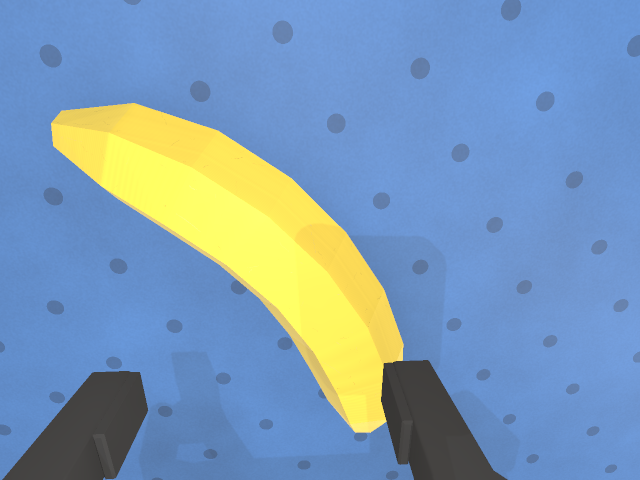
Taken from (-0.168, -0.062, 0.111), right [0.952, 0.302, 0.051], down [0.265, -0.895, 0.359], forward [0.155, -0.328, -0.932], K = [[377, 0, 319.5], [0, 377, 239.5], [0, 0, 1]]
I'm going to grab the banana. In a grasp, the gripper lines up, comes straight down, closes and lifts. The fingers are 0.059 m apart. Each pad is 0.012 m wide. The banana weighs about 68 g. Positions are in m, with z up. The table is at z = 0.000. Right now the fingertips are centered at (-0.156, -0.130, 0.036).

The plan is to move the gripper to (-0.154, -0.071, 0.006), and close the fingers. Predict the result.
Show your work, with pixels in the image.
Open fingertips: (227, 145) and (442, 144)
Their height above the table: 0.006 m
Way in: a finger hits the banana at (212, 182).
Answer: A finger hits the banana on the way in.

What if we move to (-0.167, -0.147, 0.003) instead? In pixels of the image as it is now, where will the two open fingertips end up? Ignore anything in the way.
(144, 351) and (317, 345)
